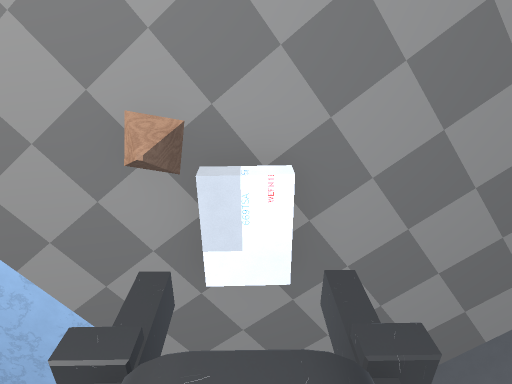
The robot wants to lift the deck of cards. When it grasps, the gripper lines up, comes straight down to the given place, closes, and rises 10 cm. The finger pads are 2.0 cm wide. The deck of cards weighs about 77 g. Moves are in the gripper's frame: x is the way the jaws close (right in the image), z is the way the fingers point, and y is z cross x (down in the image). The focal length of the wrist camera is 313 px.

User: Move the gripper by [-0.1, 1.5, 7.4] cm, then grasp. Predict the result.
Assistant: It's held firmly, and lifts cleanly.
